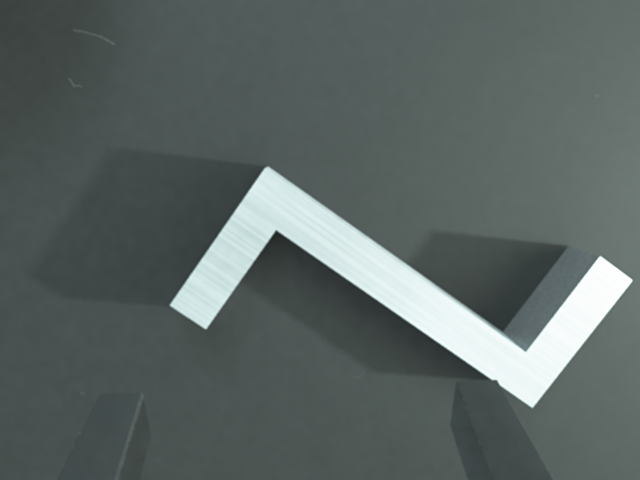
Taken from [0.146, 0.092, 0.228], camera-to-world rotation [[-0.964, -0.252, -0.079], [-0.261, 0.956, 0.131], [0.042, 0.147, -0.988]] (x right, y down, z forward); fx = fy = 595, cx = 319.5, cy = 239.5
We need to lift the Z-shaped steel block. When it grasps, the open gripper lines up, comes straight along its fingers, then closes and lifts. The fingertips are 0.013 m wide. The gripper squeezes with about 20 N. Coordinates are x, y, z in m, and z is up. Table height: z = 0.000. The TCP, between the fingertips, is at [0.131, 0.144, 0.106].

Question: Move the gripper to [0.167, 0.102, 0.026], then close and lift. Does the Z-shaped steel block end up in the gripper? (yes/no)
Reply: no

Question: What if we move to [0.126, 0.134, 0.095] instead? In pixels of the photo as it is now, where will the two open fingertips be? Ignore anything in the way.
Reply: [188, 357] and [472, 347]
